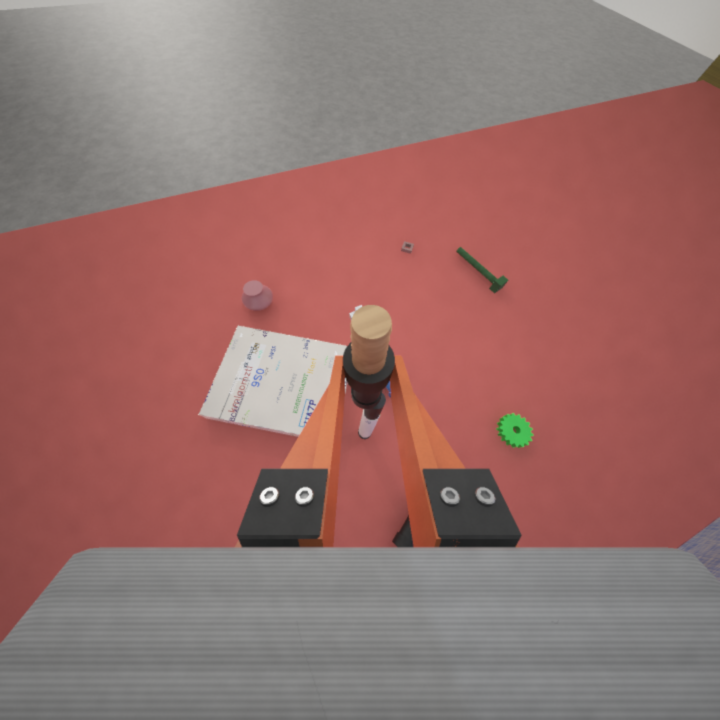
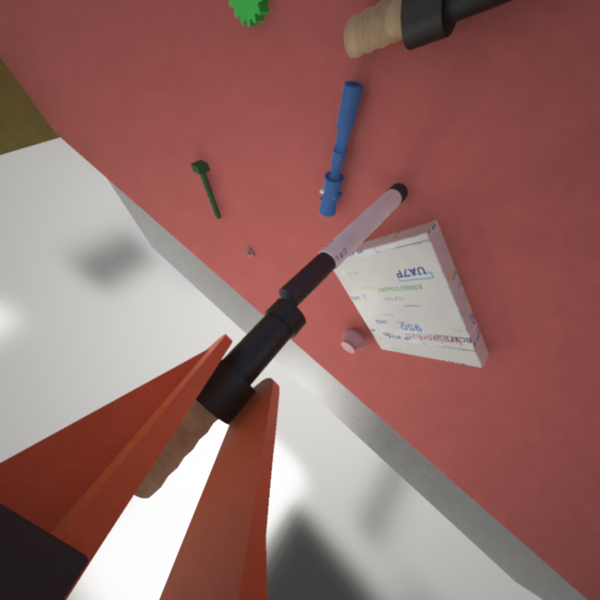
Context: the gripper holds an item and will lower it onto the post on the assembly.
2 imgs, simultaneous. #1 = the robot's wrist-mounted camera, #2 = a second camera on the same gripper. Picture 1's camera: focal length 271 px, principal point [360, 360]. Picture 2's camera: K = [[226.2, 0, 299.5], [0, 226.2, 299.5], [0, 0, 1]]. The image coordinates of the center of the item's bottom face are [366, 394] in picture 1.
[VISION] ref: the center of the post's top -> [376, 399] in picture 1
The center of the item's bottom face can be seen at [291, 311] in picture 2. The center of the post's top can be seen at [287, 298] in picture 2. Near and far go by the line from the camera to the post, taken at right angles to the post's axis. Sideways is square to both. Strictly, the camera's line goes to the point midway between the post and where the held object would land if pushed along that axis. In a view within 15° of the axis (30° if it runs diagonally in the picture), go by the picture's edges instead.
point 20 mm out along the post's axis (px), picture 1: [379, 389]
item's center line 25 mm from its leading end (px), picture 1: [367, 380]
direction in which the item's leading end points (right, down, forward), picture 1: [0.00, 0.41, 0.91]
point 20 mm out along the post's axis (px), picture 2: [258, 326]
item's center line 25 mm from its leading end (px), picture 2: [256, 349]
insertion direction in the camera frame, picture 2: [0.64, -0.64, 0.43]
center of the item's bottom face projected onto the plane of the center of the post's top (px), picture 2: [294, 309]
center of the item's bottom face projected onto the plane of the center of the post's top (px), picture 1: [366, 395]
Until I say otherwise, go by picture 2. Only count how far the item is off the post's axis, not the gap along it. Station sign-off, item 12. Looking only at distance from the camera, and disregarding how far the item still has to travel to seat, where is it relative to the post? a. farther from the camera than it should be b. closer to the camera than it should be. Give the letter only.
a
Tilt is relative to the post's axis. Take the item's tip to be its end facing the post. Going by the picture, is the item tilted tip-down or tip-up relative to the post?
tip-up
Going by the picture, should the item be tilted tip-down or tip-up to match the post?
tip-down
